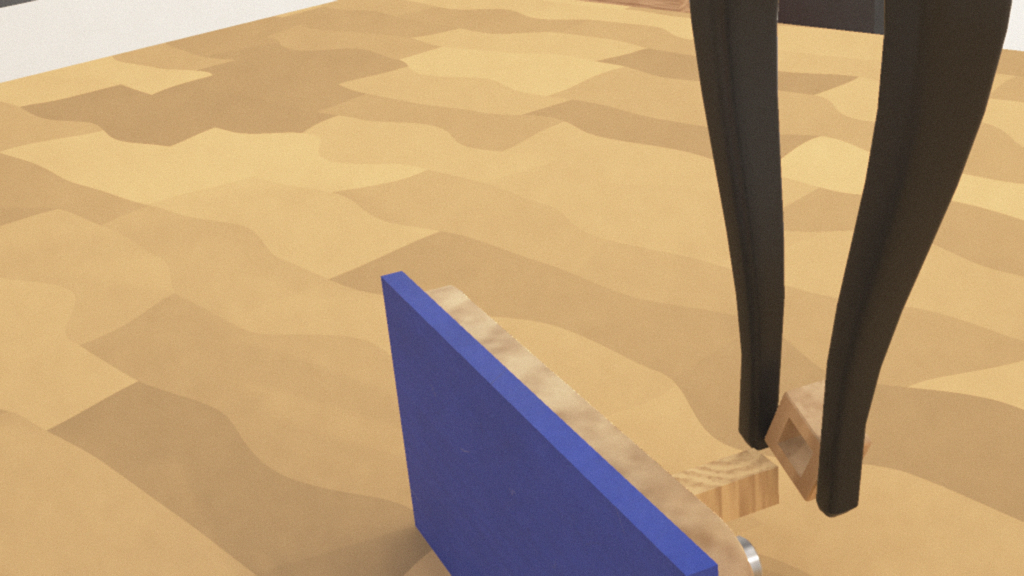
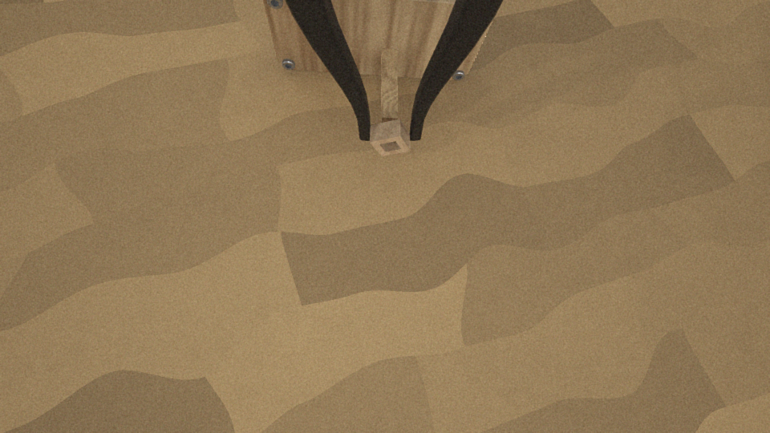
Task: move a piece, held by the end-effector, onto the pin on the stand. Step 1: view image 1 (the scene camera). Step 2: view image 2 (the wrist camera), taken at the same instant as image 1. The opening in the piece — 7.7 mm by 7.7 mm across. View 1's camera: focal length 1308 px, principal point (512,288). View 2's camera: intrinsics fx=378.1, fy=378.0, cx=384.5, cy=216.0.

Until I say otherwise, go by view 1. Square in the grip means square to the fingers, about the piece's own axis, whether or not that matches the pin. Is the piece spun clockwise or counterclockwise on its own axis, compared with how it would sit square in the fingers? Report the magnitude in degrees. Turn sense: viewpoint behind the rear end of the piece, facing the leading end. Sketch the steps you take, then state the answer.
Across its leading end, its midline runs from (773,415) to (817,480)
Square in the fingers, that would run from (770,426) to (820,469)
So it's rolled about 22° counterclockwise
=> Counterclockwise, 22 degrees
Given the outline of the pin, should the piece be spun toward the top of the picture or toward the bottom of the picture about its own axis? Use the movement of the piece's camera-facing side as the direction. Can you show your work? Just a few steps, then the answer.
Across its leading end, its midline runs from (773,415) to (817,480)
Matched to the pin, that would run from (770,430) to (820,466)
So it's rolled about 27° toward the bottom of the picture
=> Up
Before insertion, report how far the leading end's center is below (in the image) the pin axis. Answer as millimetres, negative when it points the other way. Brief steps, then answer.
Leading end at (794,447), pin at (766,475)
Gap along the axis ≈ 6.0 mm
Pushed straight on, it lands at (765,457)
Its miss has a component of 17.3 px toward the top of the picture
Scale that way ≈ 5.99 px/mm
Offset = 17.3 / 5.99 = 2.9 mm
=> -2.9
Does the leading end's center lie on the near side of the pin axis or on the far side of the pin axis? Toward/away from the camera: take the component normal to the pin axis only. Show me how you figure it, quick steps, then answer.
View 1: leading end at (794,447), pin at (766,475)
View 2: leading end at (390,129), pin at (389,122)
Let g be the gap along the axis, d the offset away from view 1's camera, and s the offset downward in view 1
s ≈ -2.9 mm
In view 1 it looks 6.2 mm out along the axis: 0.88 g - 0.48 d = 6.2
In view 2 it looks 3.3 mm out along the axis: 0.85 g + 0.36 d + 0.39 s = 3.3
Solving: g = 6.0 mm, d = -1.9 mm
=> Near side
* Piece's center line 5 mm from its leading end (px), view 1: (819,439)
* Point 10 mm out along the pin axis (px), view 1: (814,459)
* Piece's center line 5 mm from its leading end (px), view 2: (390,139)
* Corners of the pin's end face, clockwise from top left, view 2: (382,117), (398,118), (396,126), (380,125)
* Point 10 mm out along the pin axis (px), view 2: (389,141)
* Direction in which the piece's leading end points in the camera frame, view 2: [0.00, -0.95, 0.30]
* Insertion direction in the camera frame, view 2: [0.00, -0.95, 0.30]
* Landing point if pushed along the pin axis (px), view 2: (390,118)
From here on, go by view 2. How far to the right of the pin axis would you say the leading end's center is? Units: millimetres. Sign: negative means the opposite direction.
0.5
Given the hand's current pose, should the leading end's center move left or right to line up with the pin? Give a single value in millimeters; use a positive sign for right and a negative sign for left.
-0.5
